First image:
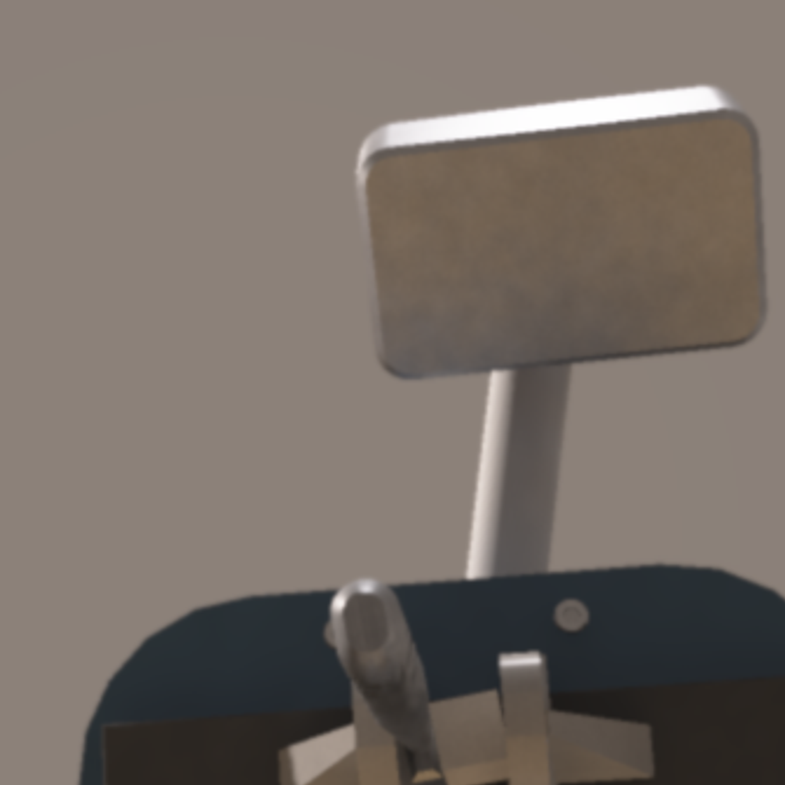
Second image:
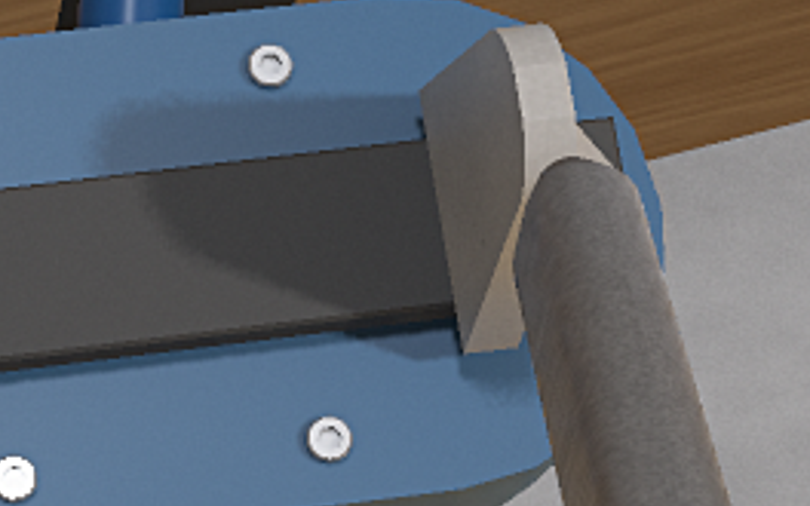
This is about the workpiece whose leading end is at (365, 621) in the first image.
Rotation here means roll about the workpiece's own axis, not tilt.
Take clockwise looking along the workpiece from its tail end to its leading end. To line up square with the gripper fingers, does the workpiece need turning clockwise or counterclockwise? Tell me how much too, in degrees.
7.4° counterclockwise
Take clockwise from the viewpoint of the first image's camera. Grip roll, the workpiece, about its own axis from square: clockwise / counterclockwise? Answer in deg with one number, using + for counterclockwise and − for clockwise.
7.4
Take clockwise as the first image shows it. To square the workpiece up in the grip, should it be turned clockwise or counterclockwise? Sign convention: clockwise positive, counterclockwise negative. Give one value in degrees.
7.4
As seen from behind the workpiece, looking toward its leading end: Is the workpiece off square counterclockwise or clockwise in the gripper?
Clockwise
